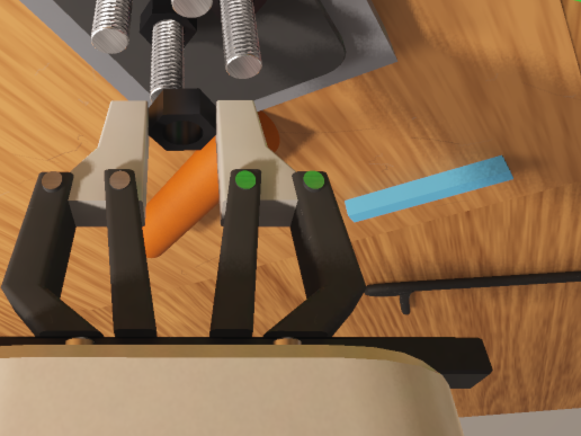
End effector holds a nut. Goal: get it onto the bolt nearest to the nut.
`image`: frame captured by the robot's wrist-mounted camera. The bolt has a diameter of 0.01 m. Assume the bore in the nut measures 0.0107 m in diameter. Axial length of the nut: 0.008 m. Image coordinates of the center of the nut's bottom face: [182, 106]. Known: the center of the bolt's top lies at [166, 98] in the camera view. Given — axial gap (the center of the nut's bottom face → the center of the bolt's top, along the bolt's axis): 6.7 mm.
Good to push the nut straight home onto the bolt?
Not yet. Move the nut 4.3 mm to the left and 4.7 mm away from the viewer. Then slide it straight on.
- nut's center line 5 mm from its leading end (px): [182, 122]
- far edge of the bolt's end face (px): [166, 108]
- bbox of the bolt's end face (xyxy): [149, 87, 183, 108]
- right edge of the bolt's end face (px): [183, 98]
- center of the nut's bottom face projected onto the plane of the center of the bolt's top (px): [182, 87]
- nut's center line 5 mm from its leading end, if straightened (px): [182, 122]
